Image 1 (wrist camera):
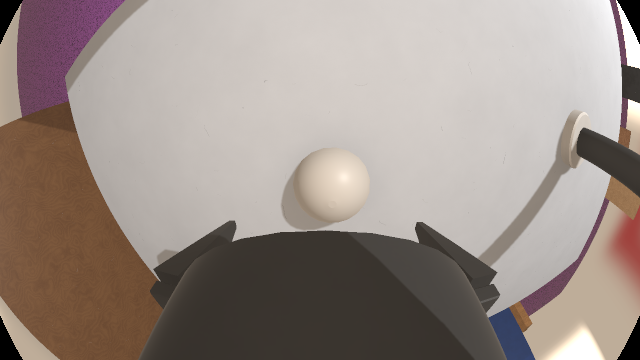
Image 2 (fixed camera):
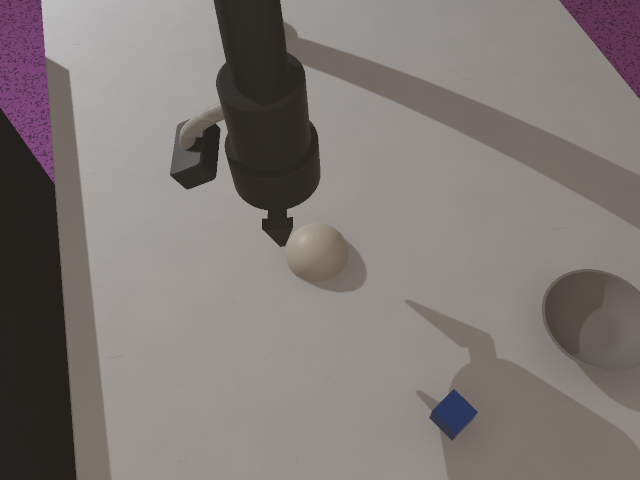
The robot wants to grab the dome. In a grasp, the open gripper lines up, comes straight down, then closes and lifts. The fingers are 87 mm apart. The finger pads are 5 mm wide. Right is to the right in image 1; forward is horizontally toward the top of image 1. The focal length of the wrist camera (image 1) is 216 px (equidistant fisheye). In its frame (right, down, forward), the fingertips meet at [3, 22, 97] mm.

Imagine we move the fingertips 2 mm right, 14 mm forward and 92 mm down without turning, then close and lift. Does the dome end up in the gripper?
No.

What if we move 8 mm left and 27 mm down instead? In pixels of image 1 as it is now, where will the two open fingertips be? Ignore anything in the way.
[238, 196] and [386, 197]

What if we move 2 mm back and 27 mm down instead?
[252, 199] and [399, 200]

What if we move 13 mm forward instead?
[230, 201] and [421, 202]

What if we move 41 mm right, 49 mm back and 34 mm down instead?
[322, 252] and [434, 247]

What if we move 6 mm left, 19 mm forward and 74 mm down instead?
[260, 144] and [377, 144]

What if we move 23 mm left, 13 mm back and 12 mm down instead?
[212, 226] and [363, 232]

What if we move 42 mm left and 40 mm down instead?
[202, 185] and [328, 186]

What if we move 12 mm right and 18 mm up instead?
[246, 251] and [451, 248]
